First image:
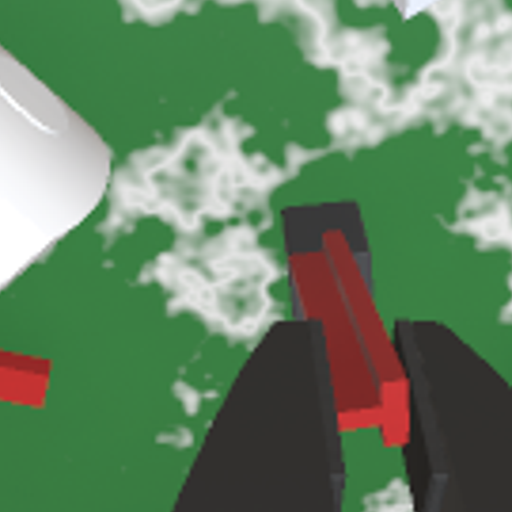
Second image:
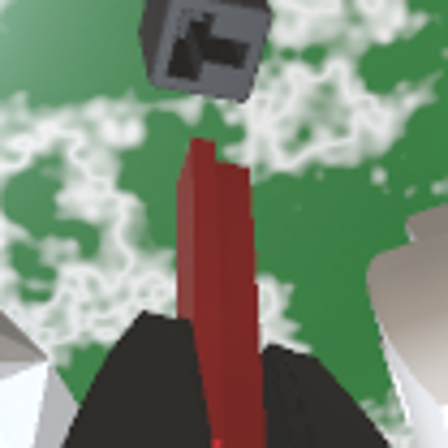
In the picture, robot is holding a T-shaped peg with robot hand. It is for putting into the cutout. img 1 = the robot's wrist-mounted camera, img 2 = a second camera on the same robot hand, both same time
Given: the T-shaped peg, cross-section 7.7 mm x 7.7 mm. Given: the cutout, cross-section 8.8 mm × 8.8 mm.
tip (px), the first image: [316, 259]
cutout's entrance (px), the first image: [332, 291]
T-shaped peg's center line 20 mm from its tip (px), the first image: [338, 319]
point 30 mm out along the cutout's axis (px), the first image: [355, 425]
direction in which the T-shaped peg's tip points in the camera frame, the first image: [-0.03, -0.50, 0.86]
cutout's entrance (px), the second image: [210, 49]
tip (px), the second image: [215, 167]
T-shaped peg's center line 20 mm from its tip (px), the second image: [219, 287]
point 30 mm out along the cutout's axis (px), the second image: [251, 170]
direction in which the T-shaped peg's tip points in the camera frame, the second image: [0.09, -0.79, 0.60]
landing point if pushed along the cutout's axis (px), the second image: [207, 137]
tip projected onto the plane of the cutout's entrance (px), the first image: [311, 229]

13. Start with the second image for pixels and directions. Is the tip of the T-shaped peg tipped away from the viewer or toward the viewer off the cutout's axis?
toward

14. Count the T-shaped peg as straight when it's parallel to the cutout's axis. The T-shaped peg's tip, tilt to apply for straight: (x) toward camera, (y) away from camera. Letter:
y

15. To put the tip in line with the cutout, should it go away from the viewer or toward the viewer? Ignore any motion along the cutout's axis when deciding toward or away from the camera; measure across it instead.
toward

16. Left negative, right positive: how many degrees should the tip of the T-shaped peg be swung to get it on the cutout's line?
-8°

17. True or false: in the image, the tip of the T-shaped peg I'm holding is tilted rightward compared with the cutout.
True
